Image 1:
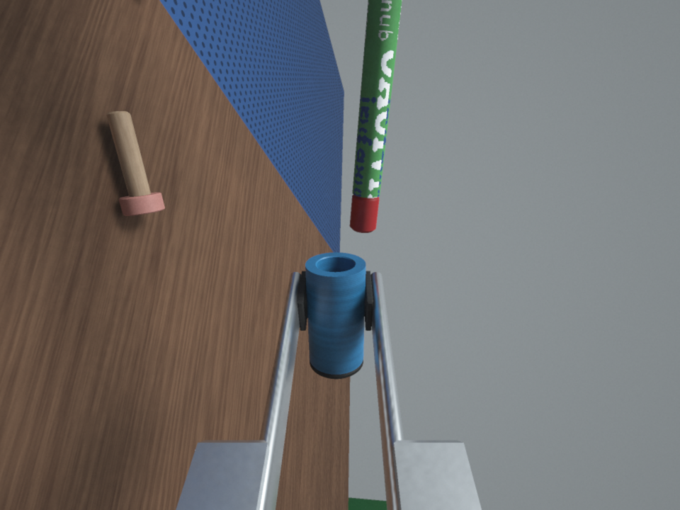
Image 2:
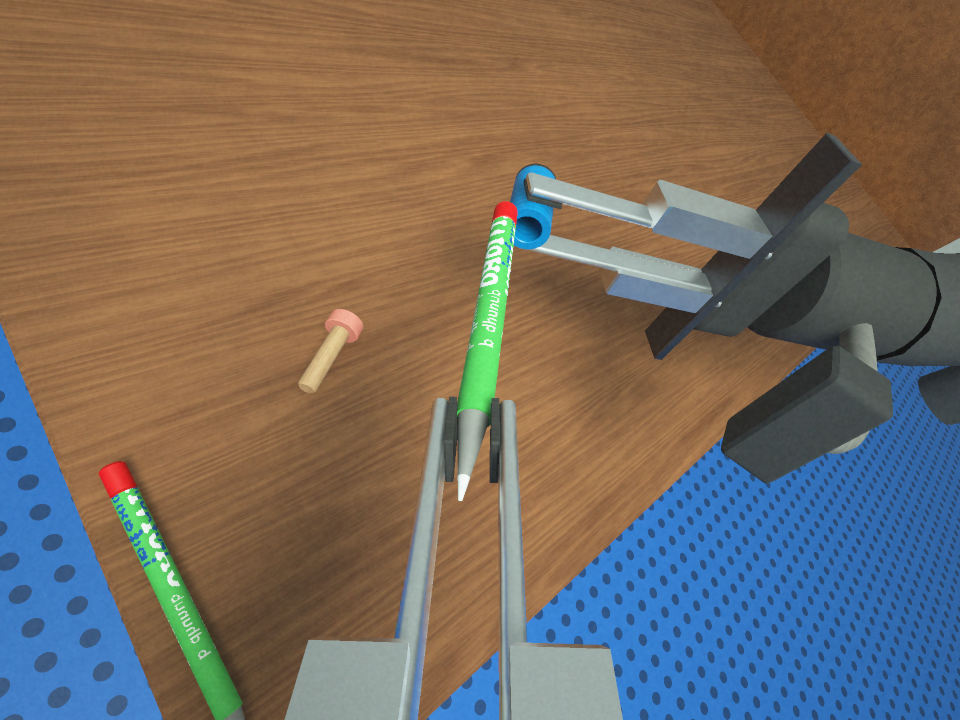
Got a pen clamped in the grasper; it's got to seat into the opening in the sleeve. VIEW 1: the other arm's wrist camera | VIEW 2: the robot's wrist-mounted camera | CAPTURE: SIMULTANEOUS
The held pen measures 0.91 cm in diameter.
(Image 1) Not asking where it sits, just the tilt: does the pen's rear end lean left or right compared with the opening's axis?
right
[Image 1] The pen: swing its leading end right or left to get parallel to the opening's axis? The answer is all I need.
right
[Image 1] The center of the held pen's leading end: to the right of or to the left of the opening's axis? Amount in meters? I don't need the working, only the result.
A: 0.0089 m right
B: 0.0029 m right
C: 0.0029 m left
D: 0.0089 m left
A
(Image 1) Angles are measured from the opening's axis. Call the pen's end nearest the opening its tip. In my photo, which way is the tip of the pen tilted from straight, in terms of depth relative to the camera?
Away from the camera
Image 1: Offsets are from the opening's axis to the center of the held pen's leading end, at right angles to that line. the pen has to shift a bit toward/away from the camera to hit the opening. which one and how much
toward, 12.2 mm
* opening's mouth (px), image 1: [335, 263]
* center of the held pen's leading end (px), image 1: [362, 229]
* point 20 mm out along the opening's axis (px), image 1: [335, 202]
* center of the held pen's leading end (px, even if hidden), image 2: [506, 211]
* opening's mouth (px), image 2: [527, 229]
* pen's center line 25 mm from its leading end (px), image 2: [500, 246]
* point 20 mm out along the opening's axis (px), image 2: [521, 259]
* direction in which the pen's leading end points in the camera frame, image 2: [0.11, -0.70, 0.71]
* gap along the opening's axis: 0.0075 m
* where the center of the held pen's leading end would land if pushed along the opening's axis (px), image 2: [508, 200]
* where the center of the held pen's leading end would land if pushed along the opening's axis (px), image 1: [362, 249]
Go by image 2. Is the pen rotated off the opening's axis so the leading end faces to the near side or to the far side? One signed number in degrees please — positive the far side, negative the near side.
+4
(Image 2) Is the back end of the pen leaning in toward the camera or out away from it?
toward
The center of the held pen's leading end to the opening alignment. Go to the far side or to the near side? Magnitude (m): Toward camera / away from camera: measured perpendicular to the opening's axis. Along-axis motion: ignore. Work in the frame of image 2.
0.0115 m to the far side
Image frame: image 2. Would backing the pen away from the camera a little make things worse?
No
